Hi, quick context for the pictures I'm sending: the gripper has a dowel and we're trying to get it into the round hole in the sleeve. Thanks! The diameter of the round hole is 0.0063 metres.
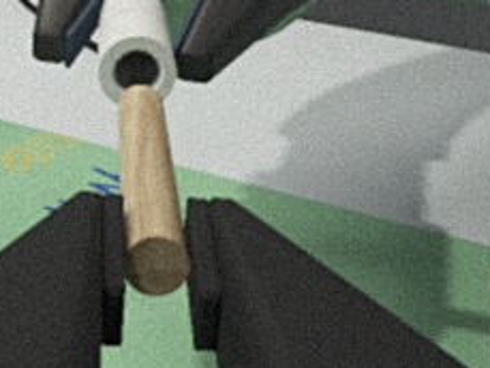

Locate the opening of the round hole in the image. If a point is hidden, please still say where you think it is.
(137, 73)
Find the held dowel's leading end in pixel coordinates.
(140, 107)
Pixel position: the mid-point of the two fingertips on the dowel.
(153, 220)
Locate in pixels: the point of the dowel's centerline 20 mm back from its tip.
(146, 165)
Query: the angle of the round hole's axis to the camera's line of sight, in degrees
16 deg
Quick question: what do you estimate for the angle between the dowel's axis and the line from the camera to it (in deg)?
18 deg
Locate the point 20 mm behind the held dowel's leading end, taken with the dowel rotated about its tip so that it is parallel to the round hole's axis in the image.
(146, 165)
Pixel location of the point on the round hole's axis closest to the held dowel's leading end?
(140, 107)
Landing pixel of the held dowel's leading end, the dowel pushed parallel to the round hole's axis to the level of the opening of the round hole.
(137, 73)
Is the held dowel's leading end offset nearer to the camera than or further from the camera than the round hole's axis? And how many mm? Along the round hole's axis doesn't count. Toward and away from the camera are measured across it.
0.0 mm
